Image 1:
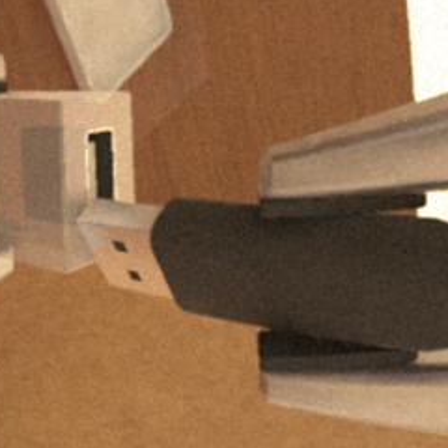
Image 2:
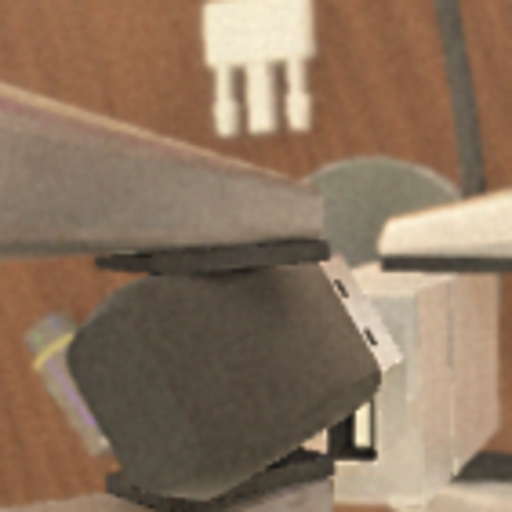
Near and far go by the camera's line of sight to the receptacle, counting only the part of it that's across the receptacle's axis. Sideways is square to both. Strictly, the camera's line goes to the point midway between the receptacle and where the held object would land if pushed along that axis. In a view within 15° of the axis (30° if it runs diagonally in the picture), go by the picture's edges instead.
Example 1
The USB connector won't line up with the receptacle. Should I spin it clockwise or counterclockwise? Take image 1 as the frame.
Spin it 31° clockwise.

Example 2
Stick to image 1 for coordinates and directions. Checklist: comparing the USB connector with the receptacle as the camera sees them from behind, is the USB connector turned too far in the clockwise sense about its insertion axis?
No

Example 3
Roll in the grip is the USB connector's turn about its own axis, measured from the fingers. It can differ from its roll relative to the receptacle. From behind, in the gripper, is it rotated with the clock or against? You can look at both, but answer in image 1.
against

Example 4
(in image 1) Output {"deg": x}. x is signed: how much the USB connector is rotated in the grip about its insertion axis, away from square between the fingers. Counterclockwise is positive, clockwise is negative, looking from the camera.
{"deg": 31}

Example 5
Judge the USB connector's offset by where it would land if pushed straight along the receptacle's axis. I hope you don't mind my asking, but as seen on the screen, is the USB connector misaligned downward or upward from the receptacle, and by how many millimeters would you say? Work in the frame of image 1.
Downward, 8.1 mm

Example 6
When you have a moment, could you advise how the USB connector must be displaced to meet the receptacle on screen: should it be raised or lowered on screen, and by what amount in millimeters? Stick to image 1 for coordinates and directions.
Raised, 8.1 mm
